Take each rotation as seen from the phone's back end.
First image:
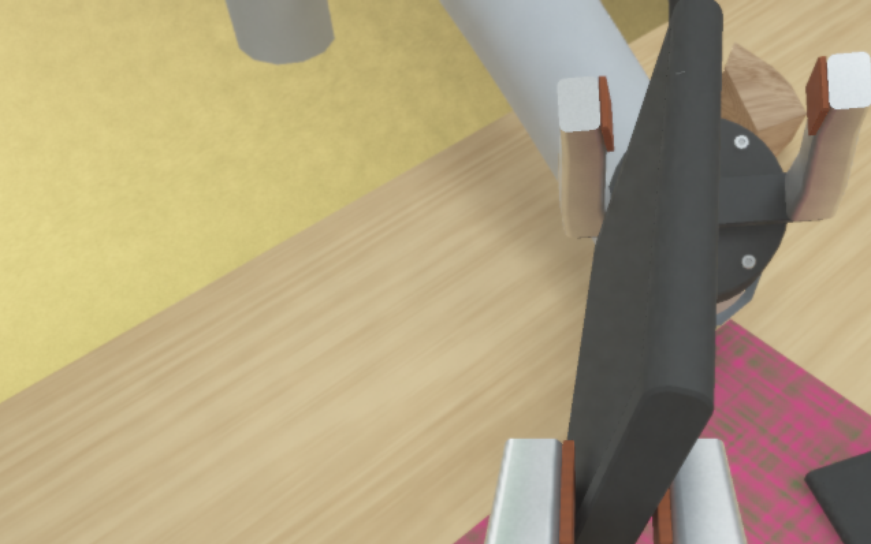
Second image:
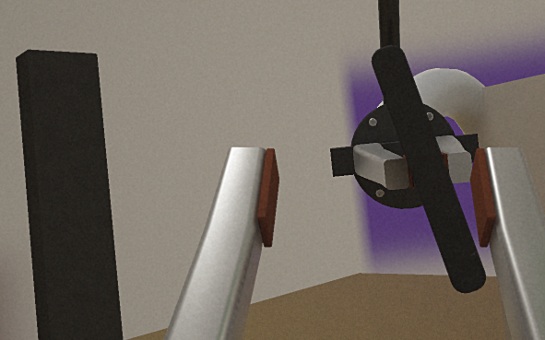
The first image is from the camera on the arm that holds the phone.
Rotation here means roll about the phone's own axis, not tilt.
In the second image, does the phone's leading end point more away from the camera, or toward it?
toward

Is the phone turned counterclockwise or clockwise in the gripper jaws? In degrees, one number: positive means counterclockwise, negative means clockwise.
-14
